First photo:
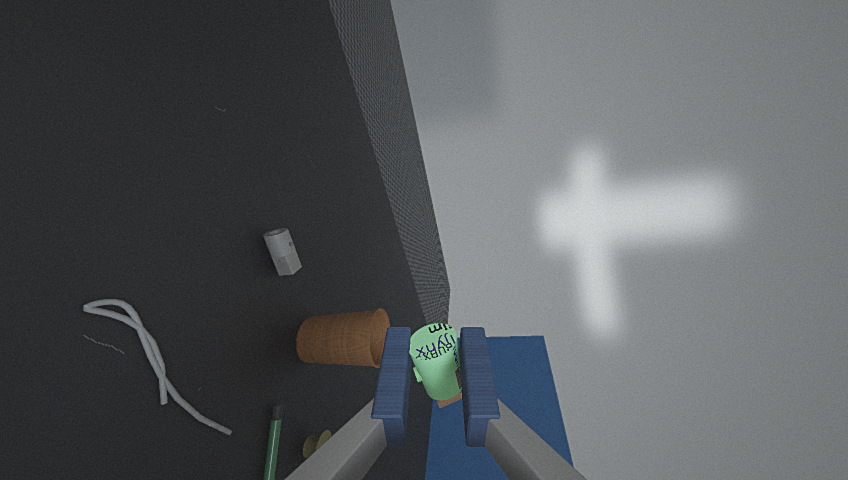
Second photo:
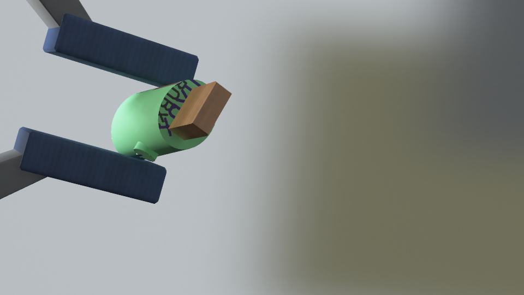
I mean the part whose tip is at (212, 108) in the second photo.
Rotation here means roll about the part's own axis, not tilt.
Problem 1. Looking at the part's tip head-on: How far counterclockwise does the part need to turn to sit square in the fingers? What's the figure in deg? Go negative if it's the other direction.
19
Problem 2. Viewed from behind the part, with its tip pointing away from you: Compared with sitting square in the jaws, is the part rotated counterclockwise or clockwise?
Counterclockwise
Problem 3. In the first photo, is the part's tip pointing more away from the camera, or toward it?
Away
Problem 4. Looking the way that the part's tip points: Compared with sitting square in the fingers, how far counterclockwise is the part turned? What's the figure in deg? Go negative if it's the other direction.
19
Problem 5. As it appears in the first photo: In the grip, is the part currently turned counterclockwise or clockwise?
Counterclockwise
